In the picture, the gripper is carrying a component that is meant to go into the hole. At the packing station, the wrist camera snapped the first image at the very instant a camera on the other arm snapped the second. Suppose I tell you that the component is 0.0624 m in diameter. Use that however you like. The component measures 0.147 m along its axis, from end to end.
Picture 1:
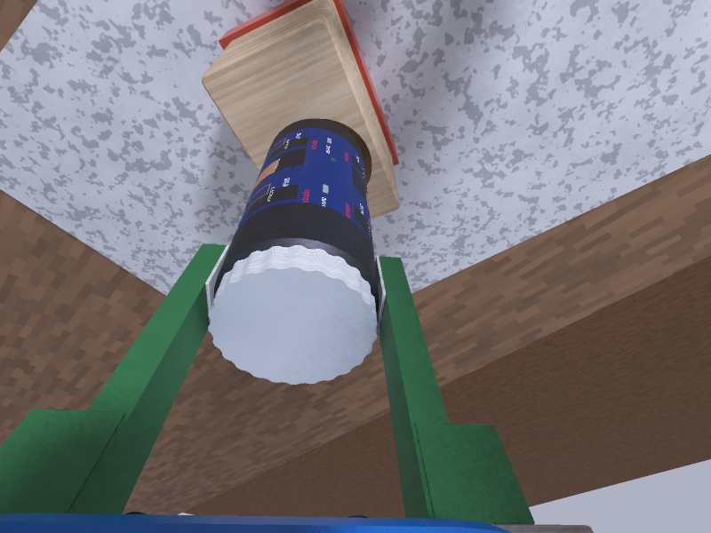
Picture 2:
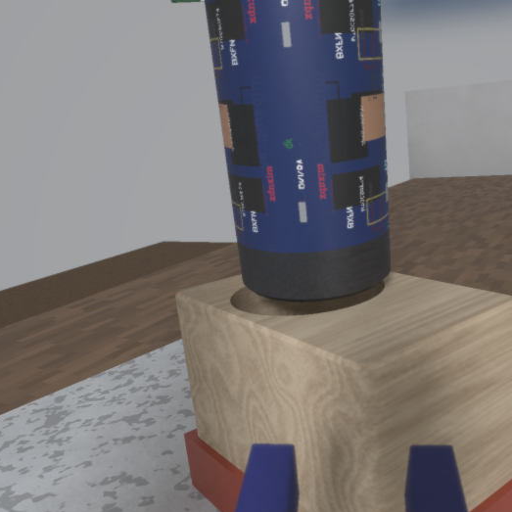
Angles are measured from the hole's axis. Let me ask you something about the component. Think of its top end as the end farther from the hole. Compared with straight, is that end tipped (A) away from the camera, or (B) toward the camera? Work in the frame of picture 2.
B

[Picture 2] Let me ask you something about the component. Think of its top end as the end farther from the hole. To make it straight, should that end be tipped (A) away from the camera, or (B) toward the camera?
A

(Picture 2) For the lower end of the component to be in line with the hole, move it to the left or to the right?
left

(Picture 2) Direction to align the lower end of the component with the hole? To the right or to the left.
left

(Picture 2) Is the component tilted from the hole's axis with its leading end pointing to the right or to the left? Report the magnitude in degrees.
1° left

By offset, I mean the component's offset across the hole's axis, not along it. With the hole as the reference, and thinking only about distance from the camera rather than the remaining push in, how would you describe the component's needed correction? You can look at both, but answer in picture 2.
Further from the camera

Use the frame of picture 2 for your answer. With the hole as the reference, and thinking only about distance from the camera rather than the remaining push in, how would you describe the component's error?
Closer to the camera than the target
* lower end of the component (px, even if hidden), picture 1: [316, 166]
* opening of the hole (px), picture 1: [322, 167]
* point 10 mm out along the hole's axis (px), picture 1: [322, 174]
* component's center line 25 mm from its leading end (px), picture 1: [314, 182]
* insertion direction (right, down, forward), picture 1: [-0.02, -0.68, 0.73]
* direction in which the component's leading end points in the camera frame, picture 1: [-0.03, -0.60, 0.80]
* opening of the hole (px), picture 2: [308, 290]
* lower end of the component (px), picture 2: [317, 274]
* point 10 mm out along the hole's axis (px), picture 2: [305, 267]
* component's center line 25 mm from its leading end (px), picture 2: [312, 217]
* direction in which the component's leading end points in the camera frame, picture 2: [0.06, 0.94, 0.34]
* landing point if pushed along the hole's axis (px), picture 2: [319, 291]
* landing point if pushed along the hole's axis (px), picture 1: [317, 160]
